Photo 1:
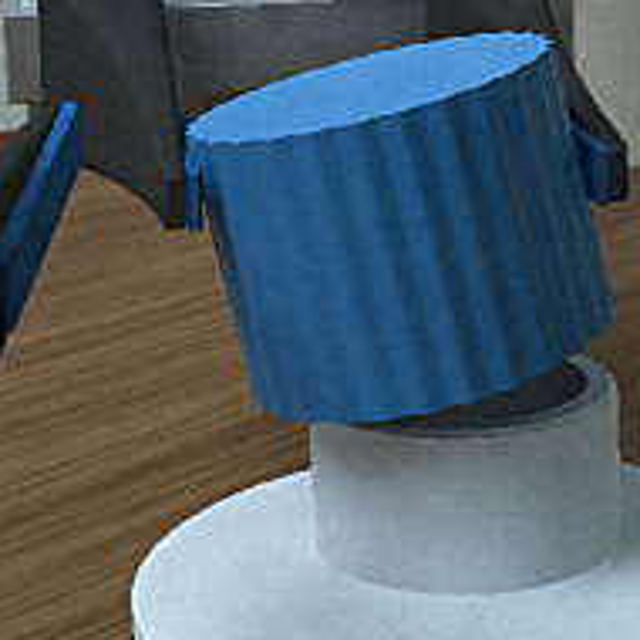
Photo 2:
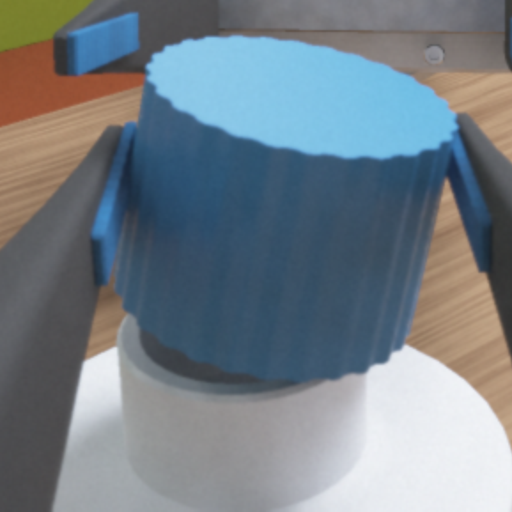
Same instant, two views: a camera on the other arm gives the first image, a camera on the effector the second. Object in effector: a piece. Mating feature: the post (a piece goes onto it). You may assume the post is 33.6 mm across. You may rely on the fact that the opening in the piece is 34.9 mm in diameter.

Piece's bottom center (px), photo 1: [433, 344]
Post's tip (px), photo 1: [462, 381]
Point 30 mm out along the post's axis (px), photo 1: [453, 107]
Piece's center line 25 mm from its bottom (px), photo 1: [378, 124]
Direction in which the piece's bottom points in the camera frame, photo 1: [0.24, 0.97, 0.09]
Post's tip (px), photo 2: [241, 325]
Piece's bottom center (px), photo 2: [263, 294]
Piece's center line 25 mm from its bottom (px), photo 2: [296, 122]
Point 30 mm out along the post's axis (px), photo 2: [231, 118]
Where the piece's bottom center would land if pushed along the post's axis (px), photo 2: [264, 323]
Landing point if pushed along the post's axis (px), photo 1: [434, 384]
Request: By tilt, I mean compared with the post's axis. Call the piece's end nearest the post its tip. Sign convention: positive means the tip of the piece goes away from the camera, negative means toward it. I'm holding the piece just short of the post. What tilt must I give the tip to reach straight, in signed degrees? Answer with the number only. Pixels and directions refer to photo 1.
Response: -2.5
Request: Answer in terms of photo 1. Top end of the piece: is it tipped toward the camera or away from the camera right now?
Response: toward
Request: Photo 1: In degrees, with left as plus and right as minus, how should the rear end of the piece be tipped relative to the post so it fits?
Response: -11.9°
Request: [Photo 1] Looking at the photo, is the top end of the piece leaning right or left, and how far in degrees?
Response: Left, 11.9°
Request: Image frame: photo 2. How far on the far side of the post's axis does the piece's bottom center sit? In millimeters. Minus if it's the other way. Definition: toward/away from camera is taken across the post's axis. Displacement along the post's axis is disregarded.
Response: 0.2
